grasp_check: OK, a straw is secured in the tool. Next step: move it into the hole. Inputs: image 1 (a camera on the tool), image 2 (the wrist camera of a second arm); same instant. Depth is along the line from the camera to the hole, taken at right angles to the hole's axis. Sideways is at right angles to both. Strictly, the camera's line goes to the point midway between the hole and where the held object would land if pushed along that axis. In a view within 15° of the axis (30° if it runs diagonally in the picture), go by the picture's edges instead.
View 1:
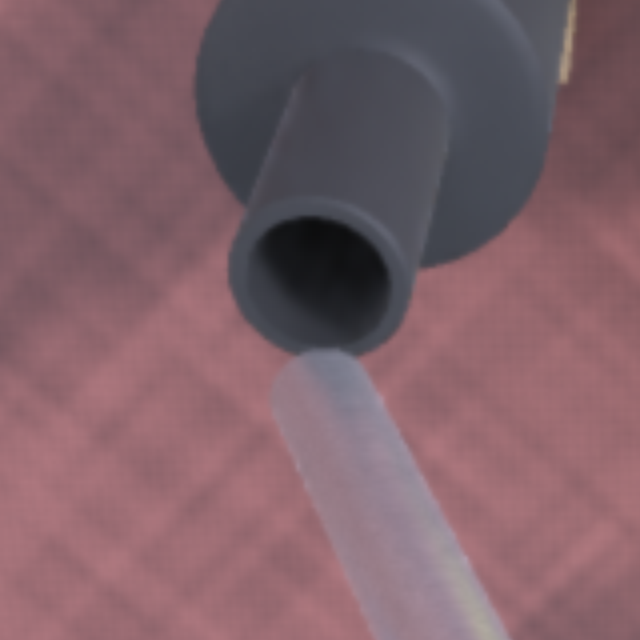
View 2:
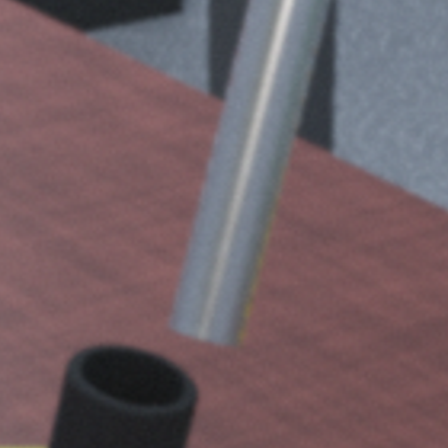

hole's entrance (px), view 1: (318, 283)
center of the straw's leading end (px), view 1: (321, 395)
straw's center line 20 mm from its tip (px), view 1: (383, 521)
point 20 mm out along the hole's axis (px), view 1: (278, 409)
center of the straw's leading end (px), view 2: (204, 335)
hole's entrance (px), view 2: (133, 377)
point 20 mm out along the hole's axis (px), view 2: (172, 214)
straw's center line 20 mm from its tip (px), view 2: (250, 154)
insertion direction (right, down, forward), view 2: [-0.17, 0.92, 0.36]
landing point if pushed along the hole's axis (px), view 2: (190, 392)
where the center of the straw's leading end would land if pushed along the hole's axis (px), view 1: (333, 352)
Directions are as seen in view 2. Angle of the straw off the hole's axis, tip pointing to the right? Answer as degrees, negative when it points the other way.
-0.6
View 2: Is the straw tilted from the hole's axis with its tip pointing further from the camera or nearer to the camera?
nearer
